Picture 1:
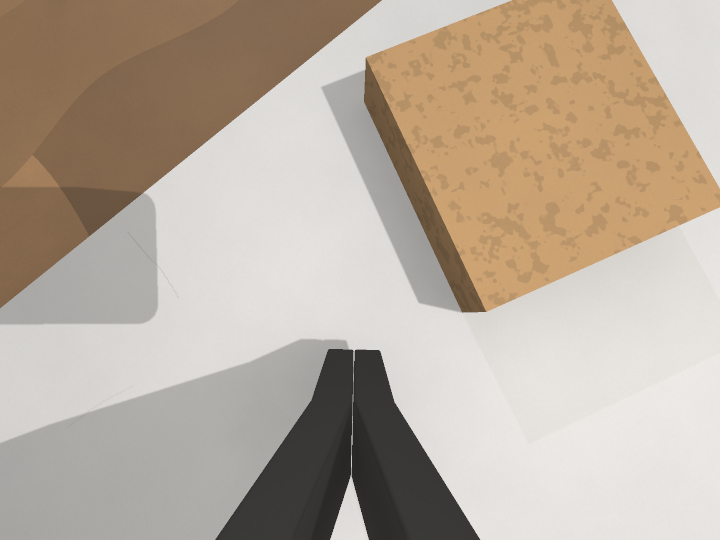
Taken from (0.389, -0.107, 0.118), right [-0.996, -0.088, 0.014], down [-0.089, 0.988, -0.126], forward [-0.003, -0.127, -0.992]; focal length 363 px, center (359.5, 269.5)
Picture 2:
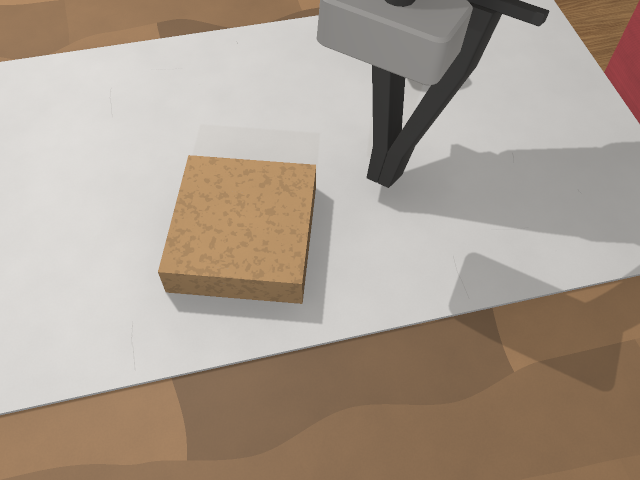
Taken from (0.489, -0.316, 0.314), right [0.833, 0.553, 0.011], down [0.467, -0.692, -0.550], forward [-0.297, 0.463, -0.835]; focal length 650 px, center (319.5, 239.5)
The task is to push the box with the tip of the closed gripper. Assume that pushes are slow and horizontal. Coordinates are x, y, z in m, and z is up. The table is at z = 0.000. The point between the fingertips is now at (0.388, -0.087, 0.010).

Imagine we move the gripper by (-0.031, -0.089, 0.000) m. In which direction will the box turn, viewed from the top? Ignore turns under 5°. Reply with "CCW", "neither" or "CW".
CW

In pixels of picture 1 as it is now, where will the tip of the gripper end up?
(472, 110)

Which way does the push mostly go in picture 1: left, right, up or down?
up

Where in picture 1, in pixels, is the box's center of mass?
(525, 146)

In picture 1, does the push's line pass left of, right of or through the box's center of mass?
Left of it
